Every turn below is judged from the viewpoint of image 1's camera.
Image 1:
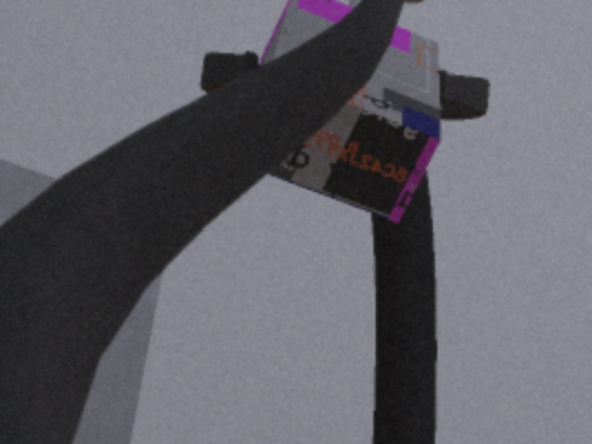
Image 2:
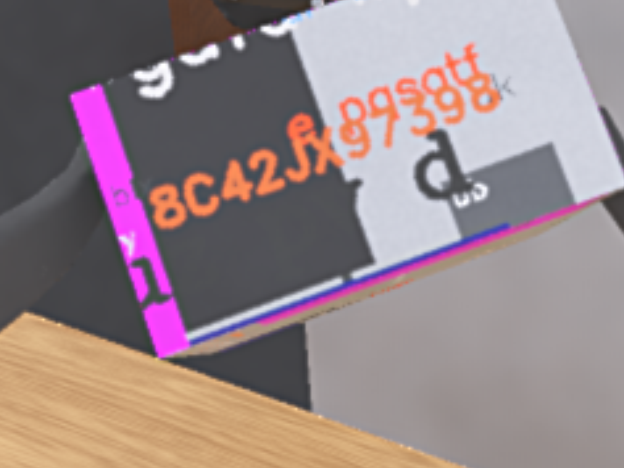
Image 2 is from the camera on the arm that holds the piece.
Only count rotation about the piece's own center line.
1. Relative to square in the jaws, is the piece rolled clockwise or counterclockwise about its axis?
clockwise
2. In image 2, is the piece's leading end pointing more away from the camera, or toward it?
away
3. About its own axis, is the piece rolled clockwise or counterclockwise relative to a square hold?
clockwise
